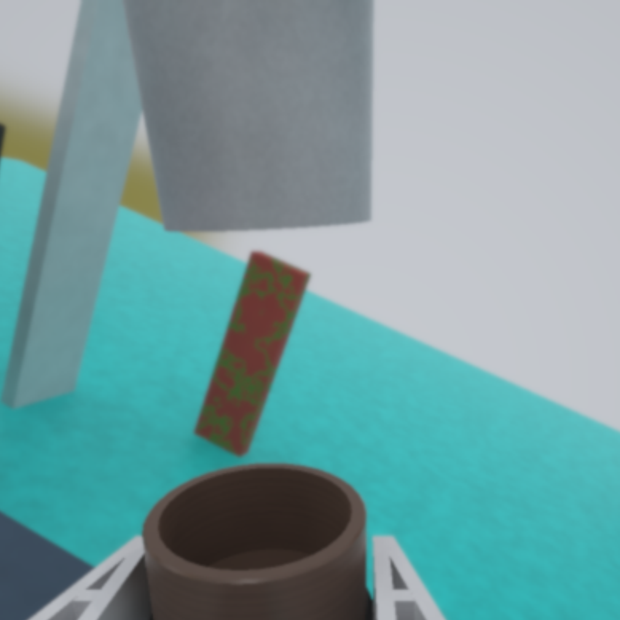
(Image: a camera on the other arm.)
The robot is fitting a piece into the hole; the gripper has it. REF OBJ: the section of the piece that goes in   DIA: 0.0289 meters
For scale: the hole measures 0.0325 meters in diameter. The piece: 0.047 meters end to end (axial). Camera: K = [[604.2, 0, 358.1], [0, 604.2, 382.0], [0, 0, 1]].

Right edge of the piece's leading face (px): (369, 219)
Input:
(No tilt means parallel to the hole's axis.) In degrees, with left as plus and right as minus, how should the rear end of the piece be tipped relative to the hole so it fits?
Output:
-2°
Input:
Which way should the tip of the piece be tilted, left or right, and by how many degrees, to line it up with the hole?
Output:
Left, 2 degrees
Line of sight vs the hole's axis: 59°
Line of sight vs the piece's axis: 88°
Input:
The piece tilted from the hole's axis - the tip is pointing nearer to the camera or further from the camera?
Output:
Nearer
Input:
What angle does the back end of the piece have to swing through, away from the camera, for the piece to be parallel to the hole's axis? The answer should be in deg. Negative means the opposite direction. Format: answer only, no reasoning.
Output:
-2
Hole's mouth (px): (257, 511)
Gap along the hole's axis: 0.0478 m
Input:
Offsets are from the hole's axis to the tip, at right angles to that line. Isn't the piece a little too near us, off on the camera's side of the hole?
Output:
Yes
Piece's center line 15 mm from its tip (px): (260, 109)
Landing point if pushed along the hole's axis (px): (283, 517)
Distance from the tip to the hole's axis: 0.0051 m
